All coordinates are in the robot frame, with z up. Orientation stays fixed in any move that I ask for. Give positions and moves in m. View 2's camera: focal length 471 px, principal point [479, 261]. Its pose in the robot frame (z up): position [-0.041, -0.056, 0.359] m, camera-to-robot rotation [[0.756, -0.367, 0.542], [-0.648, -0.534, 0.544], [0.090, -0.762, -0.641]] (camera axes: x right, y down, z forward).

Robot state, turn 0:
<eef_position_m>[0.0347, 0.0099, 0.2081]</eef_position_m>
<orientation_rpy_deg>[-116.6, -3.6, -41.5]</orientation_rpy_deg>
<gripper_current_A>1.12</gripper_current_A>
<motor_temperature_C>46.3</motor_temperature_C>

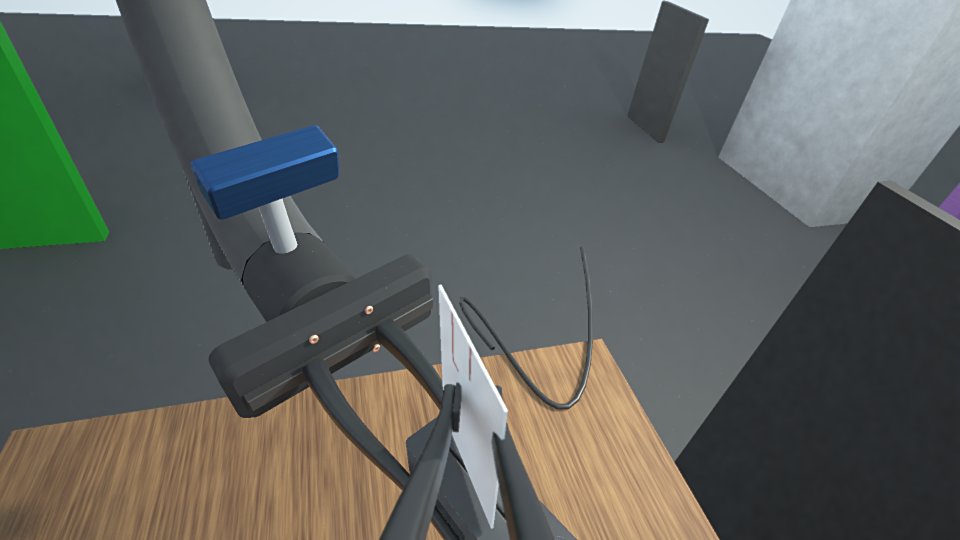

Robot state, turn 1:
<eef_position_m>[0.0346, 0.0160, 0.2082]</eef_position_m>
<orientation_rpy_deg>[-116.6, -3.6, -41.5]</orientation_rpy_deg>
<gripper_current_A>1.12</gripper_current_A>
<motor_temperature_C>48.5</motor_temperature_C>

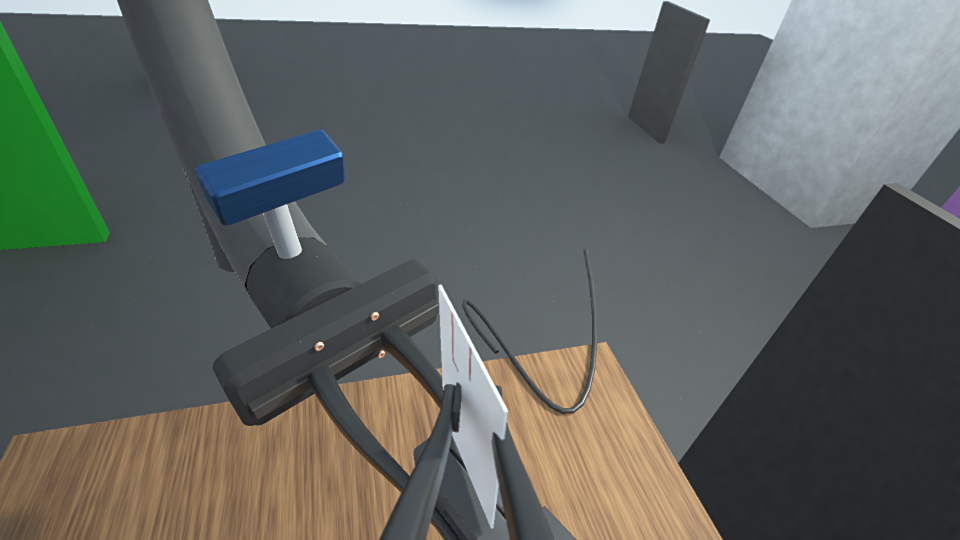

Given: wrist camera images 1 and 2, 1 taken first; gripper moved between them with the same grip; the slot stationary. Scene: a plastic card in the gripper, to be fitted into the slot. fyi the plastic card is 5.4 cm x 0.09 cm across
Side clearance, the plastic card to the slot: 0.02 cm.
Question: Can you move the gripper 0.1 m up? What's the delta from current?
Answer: [0.0000, 0.0000, 0.1000]
